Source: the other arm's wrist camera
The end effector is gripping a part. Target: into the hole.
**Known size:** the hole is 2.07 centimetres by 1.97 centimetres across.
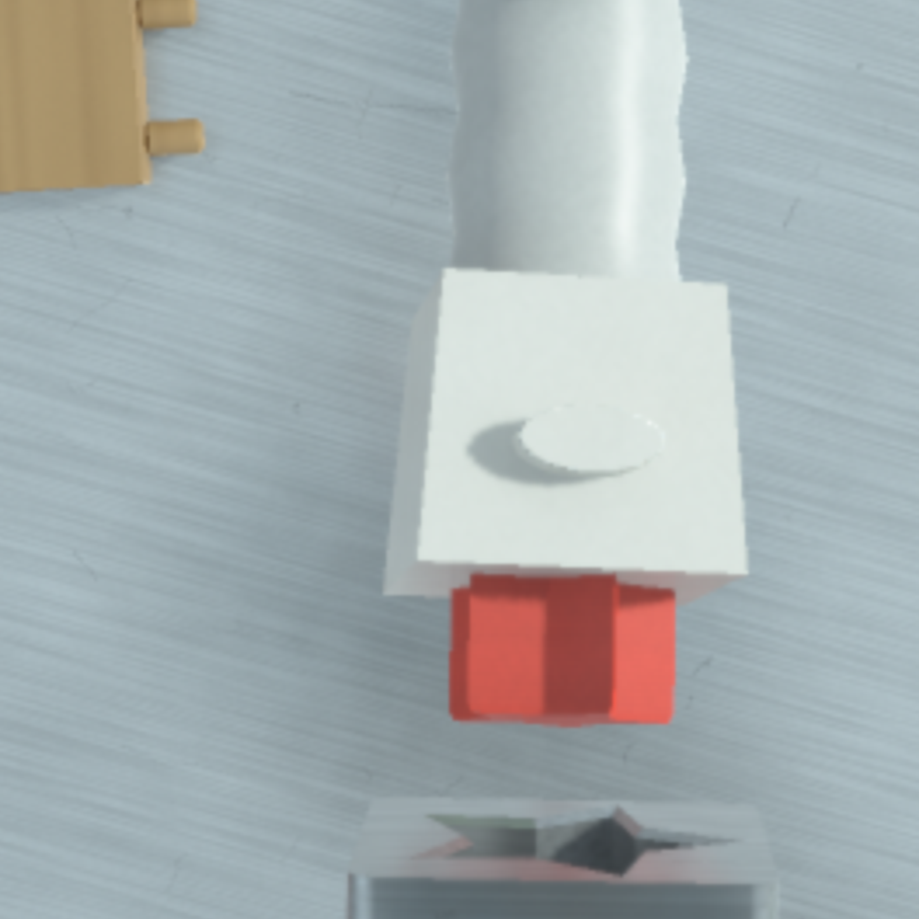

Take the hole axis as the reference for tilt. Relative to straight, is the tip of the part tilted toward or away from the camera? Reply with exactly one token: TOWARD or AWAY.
TOWARD

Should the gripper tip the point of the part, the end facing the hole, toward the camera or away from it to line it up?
Away from it

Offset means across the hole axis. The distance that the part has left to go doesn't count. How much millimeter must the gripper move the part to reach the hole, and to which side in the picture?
1 mm to the right

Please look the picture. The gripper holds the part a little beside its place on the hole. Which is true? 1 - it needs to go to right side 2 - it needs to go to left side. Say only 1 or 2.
1

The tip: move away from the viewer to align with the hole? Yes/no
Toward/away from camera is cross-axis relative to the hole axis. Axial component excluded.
No

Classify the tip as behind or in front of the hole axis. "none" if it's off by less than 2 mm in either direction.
Behind

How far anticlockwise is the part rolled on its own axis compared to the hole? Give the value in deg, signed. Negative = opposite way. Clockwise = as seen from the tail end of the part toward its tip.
10

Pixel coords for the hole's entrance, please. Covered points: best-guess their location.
(563, 837)

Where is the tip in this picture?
(554, 720)

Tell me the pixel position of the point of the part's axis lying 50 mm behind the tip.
(568, 48)

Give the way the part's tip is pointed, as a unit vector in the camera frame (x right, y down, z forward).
[-0.02, 0.98, -0.19]

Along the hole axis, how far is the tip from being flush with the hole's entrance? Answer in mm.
5 mm

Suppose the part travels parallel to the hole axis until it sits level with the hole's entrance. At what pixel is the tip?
(553, 792)

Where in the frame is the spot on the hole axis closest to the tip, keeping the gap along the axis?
(564, 759)
